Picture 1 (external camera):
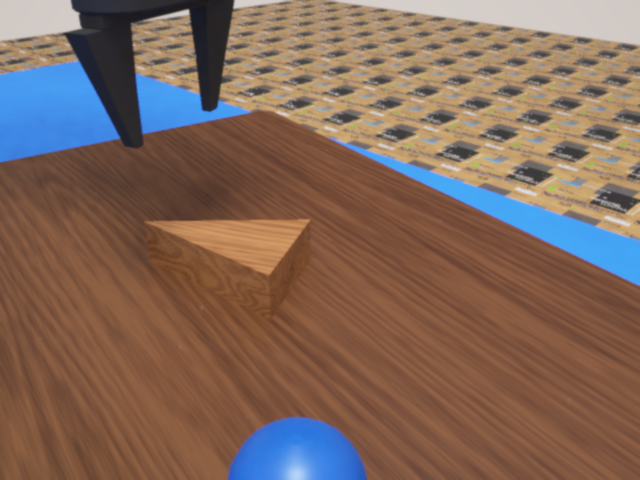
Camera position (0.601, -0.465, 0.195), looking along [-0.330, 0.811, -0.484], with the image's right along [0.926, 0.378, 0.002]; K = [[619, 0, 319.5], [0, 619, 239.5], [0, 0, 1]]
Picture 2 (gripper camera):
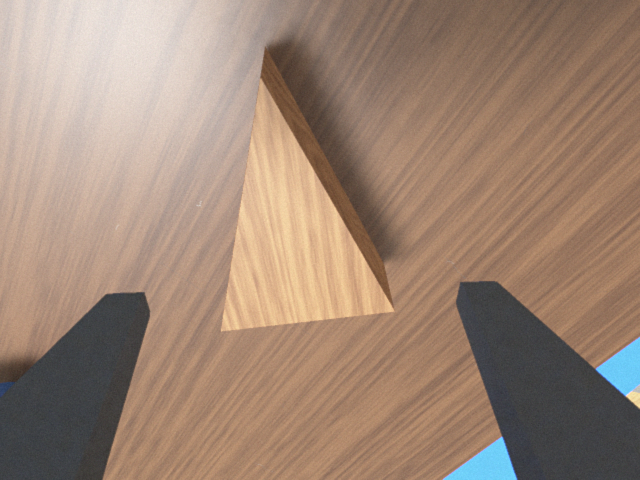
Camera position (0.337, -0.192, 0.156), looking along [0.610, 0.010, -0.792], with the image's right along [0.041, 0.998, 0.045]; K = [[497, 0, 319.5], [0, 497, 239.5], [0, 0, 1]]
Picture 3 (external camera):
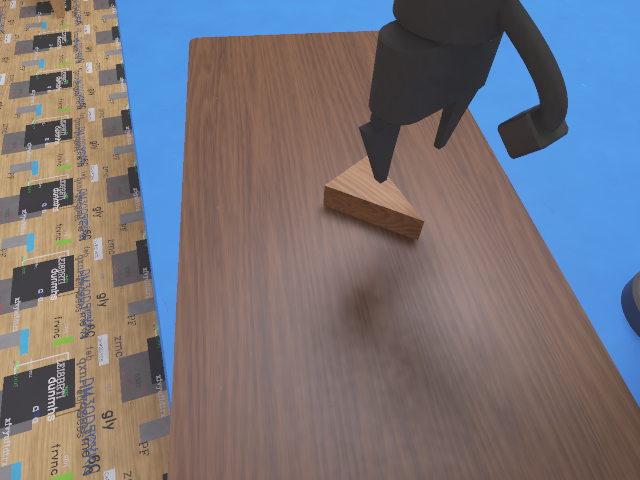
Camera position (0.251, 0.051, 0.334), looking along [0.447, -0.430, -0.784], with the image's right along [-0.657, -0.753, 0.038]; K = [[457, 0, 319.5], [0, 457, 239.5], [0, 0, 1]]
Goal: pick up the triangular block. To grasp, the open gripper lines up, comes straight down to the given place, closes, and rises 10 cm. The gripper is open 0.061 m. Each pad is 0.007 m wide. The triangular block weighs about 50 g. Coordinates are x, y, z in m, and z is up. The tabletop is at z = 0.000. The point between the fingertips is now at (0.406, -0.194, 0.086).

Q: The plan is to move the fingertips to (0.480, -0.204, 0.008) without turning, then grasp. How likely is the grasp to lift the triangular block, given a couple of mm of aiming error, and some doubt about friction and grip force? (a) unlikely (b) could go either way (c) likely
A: b

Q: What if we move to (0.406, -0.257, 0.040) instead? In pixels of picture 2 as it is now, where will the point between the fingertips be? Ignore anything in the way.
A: (67, 191)

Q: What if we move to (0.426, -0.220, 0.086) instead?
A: (192, 371)

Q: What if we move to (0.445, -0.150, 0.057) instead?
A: (461, 317)

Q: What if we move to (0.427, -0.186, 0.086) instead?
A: (349, 362)
